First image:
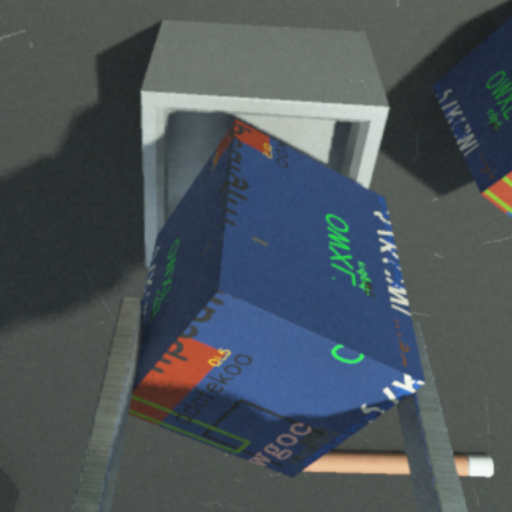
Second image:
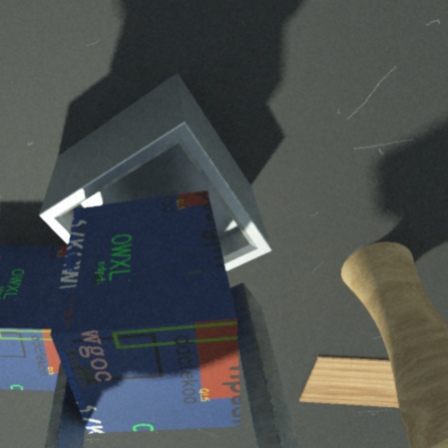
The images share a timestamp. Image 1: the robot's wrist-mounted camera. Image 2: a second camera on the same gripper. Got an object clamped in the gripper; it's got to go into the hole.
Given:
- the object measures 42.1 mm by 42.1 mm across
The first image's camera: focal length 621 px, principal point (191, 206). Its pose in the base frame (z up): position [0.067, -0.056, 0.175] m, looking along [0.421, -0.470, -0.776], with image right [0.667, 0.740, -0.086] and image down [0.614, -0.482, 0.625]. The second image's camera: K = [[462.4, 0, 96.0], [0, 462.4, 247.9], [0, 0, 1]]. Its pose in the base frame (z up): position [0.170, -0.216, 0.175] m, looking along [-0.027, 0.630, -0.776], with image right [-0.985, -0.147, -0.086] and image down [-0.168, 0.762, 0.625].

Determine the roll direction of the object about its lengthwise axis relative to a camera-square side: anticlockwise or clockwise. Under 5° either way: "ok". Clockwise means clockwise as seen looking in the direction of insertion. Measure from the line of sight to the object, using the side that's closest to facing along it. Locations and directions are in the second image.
anticlockwise
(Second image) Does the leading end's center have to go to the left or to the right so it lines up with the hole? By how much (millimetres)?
right, 2.7 mm
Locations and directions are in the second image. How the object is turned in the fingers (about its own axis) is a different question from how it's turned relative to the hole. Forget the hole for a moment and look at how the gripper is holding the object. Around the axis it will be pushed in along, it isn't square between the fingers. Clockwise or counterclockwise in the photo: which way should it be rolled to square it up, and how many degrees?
counterclockwise, 26.3 degrees
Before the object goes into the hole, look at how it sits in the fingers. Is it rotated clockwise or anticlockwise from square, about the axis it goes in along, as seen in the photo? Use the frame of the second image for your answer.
It's rotated clockwise from square.
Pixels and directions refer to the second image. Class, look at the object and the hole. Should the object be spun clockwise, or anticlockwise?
anticlockwise
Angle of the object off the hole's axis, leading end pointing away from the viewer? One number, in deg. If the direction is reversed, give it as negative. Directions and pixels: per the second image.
0.7
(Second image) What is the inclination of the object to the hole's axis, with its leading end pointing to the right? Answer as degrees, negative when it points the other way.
-1.0
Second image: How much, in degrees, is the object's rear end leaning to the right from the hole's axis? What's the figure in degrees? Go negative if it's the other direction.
1.0
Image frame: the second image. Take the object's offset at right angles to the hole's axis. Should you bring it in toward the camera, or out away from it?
In toward the camera
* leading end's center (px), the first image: (265, 217)
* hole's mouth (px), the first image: (252, 197)
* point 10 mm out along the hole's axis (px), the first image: (252, 221)
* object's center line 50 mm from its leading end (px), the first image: (261, 381)
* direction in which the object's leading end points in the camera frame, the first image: [0.11, -0.62, 0.77]
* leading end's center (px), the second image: (148, 251)
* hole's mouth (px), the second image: (156, 233)
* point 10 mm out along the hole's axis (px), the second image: (156, 251)
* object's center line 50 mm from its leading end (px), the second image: (152, 371)
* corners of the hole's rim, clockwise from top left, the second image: (60, 218), (178, 145), (251, 247), (138, 300)
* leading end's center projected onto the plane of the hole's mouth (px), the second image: (148, 237)
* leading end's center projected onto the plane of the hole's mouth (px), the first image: (265, 198)
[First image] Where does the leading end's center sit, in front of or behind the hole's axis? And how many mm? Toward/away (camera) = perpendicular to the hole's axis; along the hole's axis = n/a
behind, 0.2 mm
